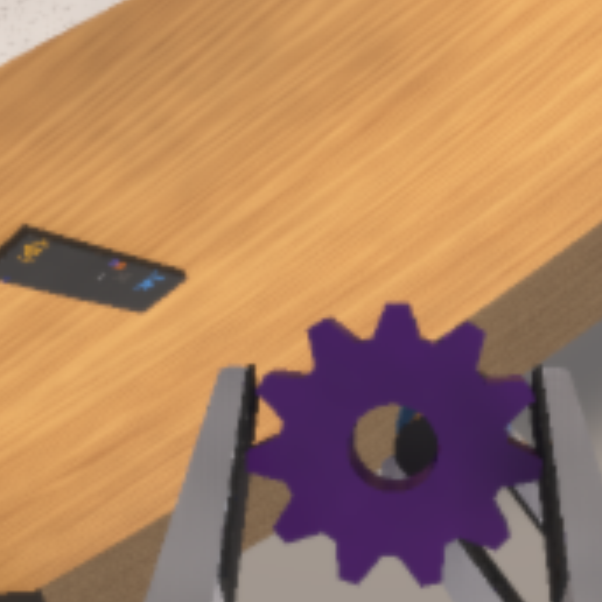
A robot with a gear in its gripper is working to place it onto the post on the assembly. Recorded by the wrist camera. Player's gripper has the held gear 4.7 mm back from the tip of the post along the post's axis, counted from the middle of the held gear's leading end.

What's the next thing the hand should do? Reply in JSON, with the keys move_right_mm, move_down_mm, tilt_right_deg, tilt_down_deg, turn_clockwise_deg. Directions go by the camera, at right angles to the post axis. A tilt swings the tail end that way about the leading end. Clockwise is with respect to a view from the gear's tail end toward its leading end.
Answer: {"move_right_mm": 3.9, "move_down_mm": 2.4, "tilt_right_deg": -5, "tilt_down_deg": 0, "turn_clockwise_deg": 0}
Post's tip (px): [427, 449]
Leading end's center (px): [396, 438]
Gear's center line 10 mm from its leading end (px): [393, 448]
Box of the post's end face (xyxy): [393, 416, 461, 482]
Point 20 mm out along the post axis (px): [410, 471]
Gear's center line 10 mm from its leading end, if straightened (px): [386, 448]
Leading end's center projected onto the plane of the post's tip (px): [400, 434]
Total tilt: 5 degrees
